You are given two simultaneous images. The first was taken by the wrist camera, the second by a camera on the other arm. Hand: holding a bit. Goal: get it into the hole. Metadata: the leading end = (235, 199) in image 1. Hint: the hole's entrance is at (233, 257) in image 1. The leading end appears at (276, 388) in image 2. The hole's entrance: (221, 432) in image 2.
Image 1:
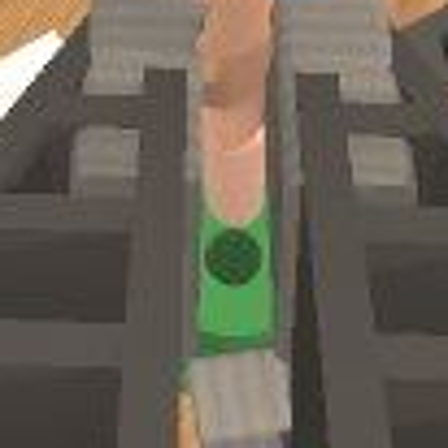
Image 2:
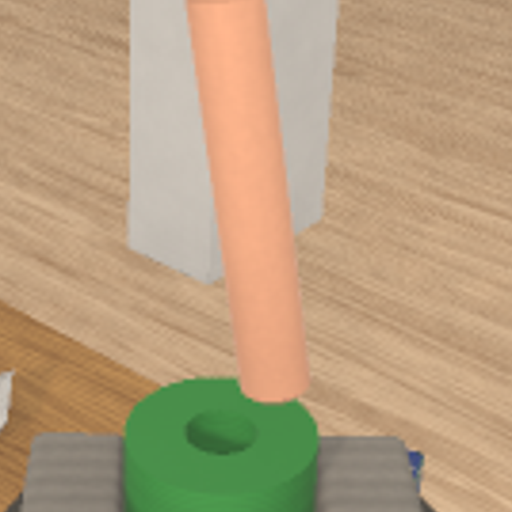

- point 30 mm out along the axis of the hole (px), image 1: (243, 153)
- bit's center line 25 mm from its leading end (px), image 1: (234, 146)
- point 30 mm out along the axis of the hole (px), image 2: (229, 115)
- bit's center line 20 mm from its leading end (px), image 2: (247, 172)
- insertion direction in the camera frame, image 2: [0.00, 0.89, 0.47]
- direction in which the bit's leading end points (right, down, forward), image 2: [0.14, 0.90, 0.40]
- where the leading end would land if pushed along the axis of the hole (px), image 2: (274, 438)
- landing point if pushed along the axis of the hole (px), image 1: (233, 215)

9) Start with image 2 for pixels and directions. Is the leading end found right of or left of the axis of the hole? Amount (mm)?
4.5 mm right

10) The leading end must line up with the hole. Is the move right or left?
left

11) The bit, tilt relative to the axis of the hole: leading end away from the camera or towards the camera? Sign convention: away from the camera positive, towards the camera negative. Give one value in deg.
-3.0

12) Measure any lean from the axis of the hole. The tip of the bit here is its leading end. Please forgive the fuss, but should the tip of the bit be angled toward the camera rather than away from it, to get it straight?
No

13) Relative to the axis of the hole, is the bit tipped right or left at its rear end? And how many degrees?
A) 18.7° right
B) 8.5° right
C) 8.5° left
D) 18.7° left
C

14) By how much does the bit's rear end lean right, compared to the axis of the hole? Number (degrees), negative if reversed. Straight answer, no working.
-8.5

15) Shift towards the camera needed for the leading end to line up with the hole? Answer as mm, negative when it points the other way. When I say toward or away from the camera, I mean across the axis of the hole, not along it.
-0.5
